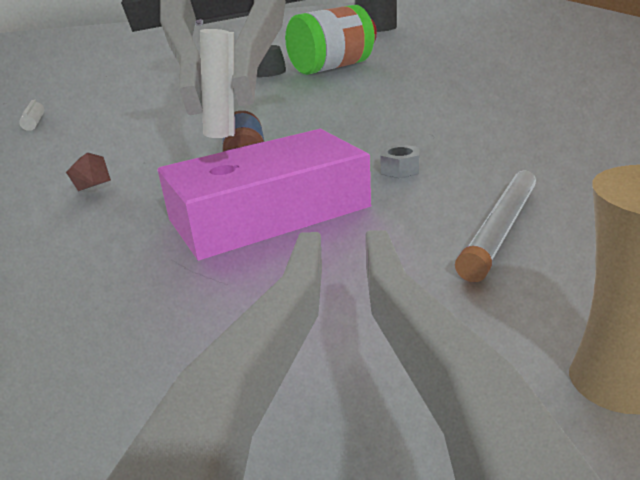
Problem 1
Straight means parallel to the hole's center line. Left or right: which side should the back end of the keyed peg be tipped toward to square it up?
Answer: Left
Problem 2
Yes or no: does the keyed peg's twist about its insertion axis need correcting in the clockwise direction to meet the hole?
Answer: No
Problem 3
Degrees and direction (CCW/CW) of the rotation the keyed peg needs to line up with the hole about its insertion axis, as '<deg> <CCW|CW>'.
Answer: 25 CCW
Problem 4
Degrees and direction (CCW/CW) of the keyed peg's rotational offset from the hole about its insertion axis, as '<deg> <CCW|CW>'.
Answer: 25 CW
